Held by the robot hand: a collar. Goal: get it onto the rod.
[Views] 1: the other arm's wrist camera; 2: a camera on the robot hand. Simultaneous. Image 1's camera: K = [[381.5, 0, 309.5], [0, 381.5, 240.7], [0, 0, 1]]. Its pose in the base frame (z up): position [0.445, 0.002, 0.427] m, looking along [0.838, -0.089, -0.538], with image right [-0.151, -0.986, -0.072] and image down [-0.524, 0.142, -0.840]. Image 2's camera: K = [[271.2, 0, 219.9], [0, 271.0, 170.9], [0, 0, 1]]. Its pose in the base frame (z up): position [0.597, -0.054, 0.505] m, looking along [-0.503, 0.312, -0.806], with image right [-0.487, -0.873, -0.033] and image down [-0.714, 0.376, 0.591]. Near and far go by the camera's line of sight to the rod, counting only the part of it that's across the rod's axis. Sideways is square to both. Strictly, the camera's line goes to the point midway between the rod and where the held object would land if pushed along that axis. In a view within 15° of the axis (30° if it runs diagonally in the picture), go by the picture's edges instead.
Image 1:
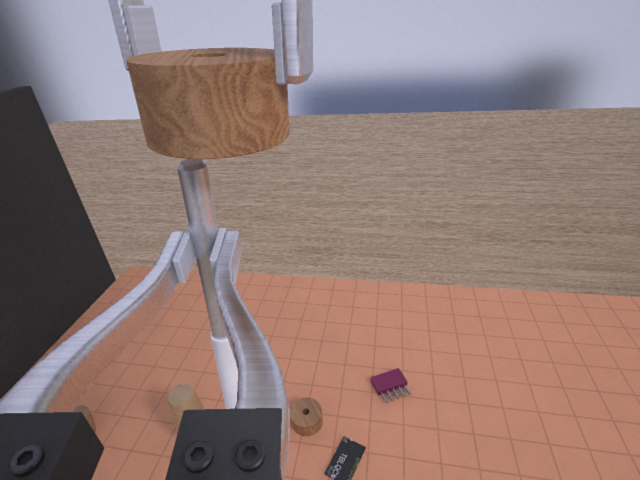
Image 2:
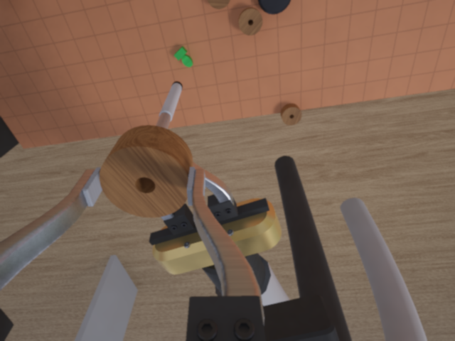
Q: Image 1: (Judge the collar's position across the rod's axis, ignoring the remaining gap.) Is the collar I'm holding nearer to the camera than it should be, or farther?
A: It's farther than it should be.
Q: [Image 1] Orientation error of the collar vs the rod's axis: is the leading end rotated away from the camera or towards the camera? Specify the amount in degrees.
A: 0°
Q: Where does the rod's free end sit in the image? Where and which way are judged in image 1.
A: (191, 161)
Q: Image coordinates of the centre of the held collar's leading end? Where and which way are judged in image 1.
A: (220, 135)
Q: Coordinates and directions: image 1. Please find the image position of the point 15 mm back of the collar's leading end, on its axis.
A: (211, 76)
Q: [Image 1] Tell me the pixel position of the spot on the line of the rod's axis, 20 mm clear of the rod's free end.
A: (176, 82)
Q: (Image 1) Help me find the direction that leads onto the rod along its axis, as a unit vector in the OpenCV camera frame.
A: [0.02, 0.85, 0.53]
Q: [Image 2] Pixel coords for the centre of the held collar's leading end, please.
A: (154, 160)
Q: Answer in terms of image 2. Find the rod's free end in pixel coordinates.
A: (146, 165)
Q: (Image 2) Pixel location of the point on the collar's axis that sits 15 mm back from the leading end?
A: (147, 178)
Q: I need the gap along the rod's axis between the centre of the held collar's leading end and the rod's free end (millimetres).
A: 5.7 mm
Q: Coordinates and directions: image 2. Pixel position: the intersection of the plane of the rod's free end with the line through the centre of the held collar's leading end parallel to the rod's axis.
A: (156, 154)
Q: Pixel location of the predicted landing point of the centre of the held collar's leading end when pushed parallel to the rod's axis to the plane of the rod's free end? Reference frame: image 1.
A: (223, 156)
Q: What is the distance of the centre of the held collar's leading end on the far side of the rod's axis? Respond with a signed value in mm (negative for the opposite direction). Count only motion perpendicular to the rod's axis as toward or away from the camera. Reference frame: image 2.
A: -8.5
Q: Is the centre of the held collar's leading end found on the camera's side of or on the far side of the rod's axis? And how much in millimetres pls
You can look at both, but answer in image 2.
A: Camera's side, 8.5 mm
